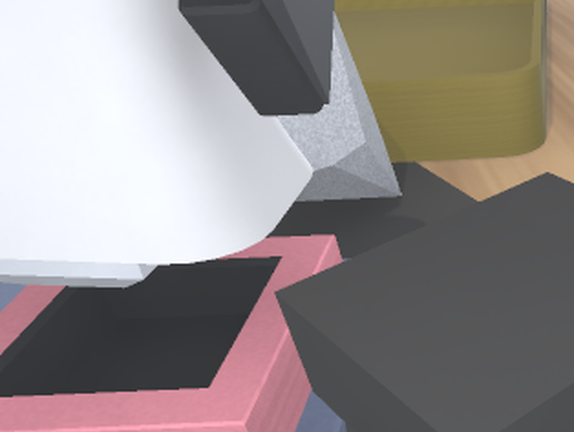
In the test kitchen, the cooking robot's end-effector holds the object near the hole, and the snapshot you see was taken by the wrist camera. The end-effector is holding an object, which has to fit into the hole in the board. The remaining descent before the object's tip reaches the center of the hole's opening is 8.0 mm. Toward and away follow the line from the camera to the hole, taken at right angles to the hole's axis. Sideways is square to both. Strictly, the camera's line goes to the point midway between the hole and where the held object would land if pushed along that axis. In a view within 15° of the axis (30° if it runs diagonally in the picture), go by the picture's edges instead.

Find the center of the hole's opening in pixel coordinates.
(139, 319)

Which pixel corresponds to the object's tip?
(99, 263)

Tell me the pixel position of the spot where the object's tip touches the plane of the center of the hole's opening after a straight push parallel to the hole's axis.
(125, 309)

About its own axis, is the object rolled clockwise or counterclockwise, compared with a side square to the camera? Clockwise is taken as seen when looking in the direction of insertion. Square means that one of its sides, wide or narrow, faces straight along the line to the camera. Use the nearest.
clockwise

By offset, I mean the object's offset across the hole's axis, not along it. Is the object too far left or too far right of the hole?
left

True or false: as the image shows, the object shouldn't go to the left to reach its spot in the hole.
True

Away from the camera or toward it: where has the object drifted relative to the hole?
Away from it

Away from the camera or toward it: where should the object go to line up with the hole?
Toward it

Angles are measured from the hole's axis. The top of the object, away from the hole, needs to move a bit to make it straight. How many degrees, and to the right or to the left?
6° to the left

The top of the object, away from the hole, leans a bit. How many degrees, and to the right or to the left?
6° to the right
